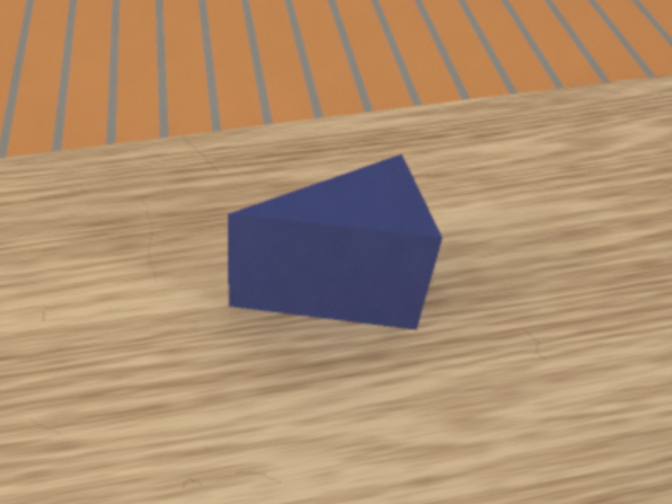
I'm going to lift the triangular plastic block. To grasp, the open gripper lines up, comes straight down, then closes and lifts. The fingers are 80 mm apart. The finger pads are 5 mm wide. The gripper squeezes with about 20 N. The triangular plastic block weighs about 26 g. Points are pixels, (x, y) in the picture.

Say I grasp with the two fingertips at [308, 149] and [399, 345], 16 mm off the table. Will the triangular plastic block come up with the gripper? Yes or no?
Yes
